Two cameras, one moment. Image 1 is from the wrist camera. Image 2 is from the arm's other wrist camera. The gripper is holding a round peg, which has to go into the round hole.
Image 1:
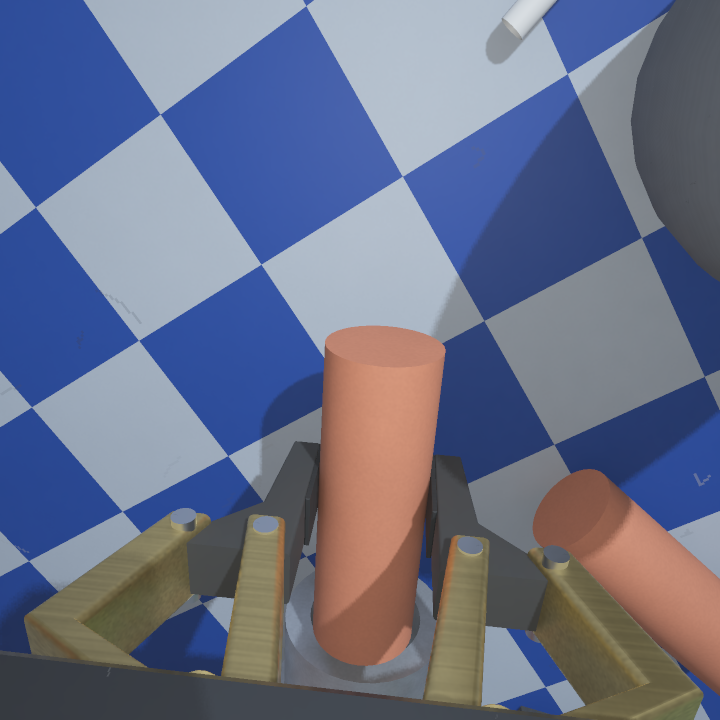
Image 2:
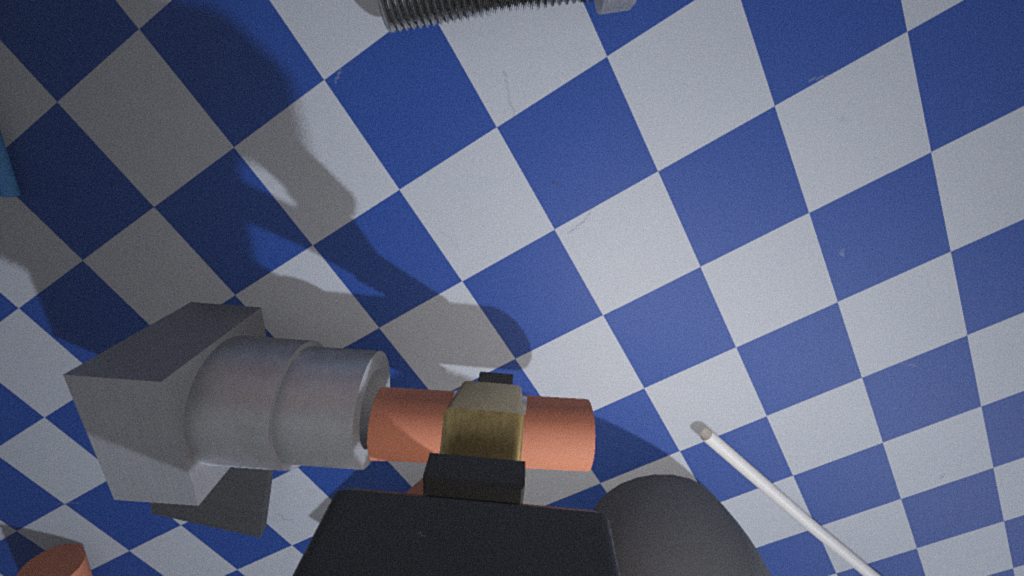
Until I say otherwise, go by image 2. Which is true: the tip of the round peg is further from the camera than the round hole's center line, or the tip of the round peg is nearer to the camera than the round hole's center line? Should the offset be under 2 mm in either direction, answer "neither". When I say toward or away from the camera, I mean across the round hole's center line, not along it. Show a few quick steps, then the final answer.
Image 2: tip at (378, 422), round hole at (373, 408)
Image 1: tip at (362, 625), round hole at (365, 614)
Let g be the gap along the axis, d the offset away from image 2's camera, and s the offset downward in image 2
s ≈ 4.8 mm
In image 2 it looks 2.4 mm out along the axis: 0.96 g + 0.27 d = 2.4
In image 1 it looks -0.6 mm across the axis (right is positive): 0.67 d + 0.74 s = -0.6
Solving: g = 4.2 mm, d = -6.2 mm
Answer: Nearer
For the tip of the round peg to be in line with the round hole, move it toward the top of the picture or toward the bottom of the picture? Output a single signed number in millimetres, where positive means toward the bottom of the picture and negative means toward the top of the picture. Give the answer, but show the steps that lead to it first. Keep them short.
Tip at (378, 422), round hole at (373, 408)
Gap along the axis ≈ 4.3 mm
Pushed straight in, it lands at (366, 421)
Its miss has a component of 14.2 px toward the bottom of the picture
Scale that way ≈ 2.94 px/mm
Offset = 14.2 / 2.94 = 4.8 mm
Answer: -4.8
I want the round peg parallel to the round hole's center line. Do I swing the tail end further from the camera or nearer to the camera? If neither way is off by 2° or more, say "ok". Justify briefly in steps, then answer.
If it were straight, the round peg would be seen about 75° from end-on
It's seen about 76° from end-on
Its tail end leans 76 - 75 = 1° further from the camera, so its tip points nearer to the camera
Answer: ok
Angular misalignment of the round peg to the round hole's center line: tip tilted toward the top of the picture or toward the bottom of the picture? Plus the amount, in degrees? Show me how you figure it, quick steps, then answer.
Tip at (378, 422)
50 mm back along its center line: (519, 430)
If it were straight, that would be at (520, 432)
The difference has a component of 2.4 px toward the top of the picture
At about 2.98 px/mm, that's 2.4 / 2.98 = 0.8 mm
Its tail end leans asin(0.8 / 50) = 1° that way, so its tip points toward the bottom of the picture
Answer: Down, 1°
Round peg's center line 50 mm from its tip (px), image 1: (376, 448)
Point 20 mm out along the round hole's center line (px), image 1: (370, 553)
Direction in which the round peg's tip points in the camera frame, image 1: [-0.06, 0.93, 0.37]
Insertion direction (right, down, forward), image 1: [-0.06, 0.92, 0.39]
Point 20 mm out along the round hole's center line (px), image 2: (427, 412)
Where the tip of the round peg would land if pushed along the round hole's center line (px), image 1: (361, 637)
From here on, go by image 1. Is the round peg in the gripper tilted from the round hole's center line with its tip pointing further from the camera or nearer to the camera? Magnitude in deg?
Nearer, 1°
